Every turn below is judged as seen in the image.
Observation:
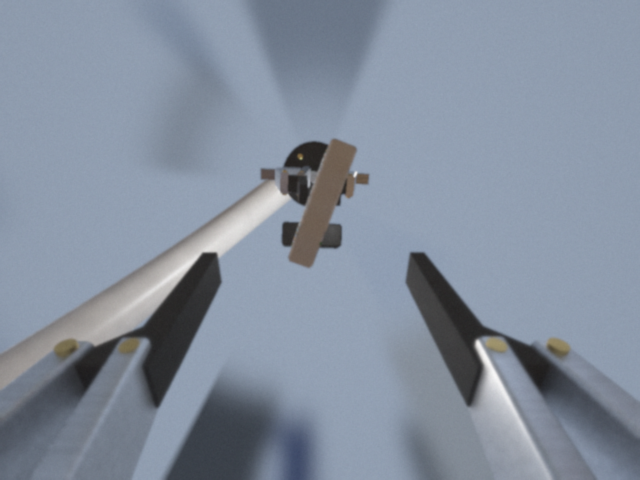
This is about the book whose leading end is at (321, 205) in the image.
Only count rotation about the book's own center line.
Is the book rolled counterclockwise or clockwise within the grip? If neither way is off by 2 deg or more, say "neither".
clockwise
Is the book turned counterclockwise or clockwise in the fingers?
clockwise
